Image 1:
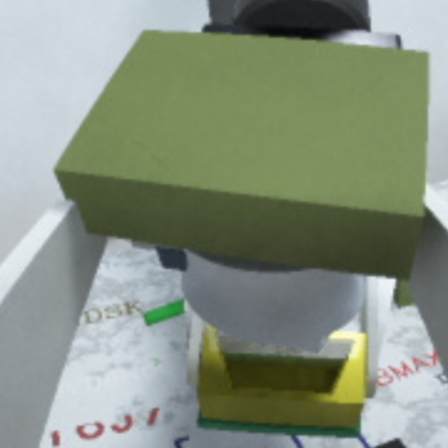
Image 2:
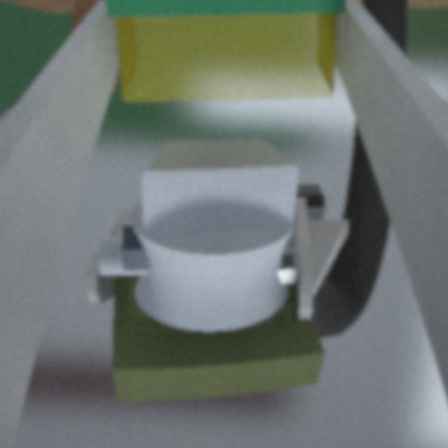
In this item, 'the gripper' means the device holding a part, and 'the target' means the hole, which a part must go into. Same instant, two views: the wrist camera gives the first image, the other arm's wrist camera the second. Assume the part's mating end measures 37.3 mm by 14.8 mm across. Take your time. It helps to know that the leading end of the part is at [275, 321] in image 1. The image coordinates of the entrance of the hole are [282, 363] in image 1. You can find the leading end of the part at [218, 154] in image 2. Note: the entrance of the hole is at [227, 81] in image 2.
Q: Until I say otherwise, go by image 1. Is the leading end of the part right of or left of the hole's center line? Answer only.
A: Left

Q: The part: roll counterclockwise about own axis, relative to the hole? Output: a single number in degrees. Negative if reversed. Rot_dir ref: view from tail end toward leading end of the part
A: -8

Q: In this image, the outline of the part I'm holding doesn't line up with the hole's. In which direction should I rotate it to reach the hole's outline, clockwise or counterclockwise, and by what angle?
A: Counterclockwise, 8°.

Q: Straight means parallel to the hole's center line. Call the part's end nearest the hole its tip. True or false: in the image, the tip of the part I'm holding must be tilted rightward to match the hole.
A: False

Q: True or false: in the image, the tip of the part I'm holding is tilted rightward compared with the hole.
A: True

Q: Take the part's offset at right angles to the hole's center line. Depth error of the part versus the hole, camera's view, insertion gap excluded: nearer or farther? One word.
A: farther

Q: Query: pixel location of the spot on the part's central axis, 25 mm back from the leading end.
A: [270, 266]

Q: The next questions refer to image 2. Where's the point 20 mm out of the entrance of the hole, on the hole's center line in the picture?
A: [229, 155]

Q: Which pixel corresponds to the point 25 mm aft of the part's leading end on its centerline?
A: [214, 234]

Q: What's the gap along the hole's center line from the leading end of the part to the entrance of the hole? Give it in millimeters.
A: 18 mm

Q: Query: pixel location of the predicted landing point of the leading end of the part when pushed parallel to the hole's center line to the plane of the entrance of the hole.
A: [216, 86]

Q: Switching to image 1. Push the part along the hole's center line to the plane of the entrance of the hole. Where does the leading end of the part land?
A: [274, 353]
